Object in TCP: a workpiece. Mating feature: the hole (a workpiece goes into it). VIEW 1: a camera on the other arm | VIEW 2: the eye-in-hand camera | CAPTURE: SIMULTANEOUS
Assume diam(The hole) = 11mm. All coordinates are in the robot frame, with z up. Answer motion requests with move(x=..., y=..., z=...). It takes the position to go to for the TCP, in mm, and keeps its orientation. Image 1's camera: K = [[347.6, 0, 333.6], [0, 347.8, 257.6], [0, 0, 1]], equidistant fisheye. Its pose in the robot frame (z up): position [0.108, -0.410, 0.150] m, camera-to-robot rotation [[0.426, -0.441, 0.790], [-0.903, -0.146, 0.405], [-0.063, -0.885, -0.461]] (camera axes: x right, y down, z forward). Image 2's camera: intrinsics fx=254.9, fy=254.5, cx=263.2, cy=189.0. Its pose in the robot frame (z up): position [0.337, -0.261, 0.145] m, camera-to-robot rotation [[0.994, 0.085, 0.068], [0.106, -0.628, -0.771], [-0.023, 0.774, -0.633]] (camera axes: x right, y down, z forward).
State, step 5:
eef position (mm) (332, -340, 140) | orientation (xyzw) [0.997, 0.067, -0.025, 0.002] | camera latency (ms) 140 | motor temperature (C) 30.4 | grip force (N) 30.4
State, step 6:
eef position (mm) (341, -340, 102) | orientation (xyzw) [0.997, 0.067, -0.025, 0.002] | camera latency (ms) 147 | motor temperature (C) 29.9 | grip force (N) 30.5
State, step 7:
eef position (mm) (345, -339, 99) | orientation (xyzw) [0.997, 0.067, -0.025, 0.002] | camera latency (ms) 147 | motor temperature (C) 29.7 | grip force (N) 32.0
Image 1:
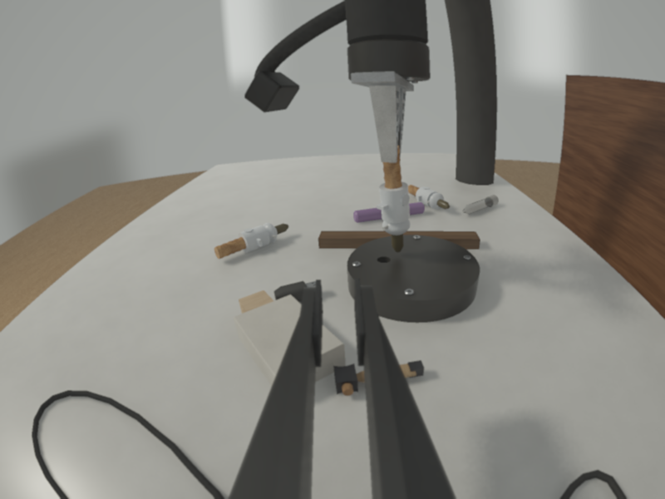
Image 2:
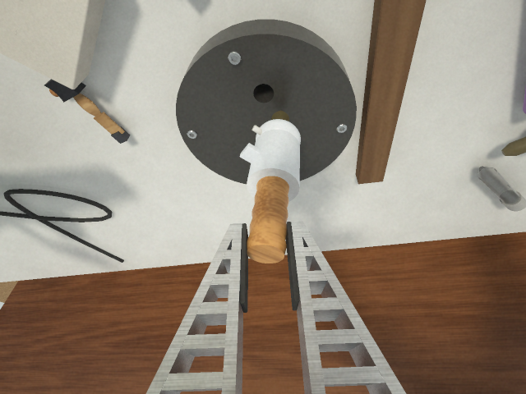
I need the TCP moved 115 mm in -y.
move(x=345, y=-454, z=99)
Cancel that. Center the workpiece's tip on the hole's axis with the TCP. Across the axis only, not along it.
move(x=334, y=-330, z=99)
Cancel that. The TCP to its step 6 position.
move(x=341, y=-340, z=102)
